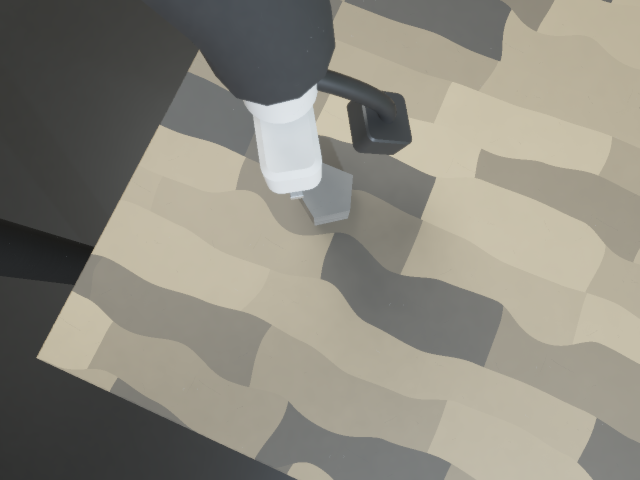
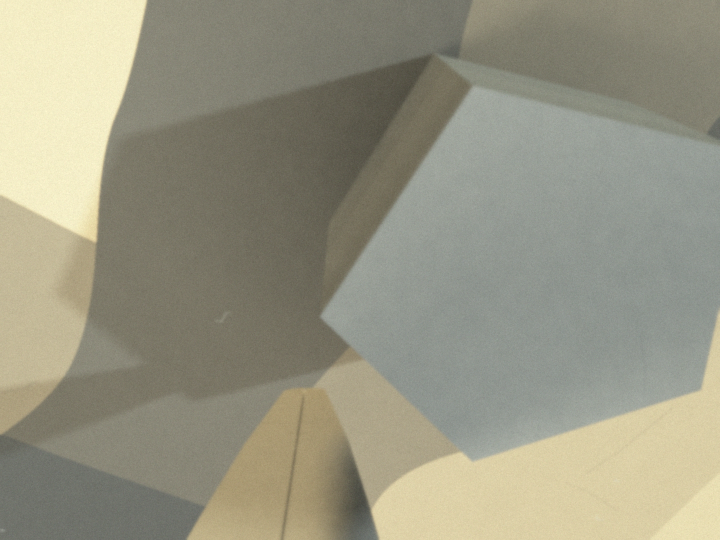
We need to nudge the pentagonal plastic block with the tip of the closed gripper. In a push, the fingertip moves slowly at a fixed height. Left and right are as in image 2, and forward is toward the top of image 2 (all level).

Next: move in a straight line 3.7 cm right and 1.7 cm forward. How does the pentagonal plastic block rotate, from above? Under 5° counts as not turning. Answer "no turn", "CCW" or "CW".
CCW
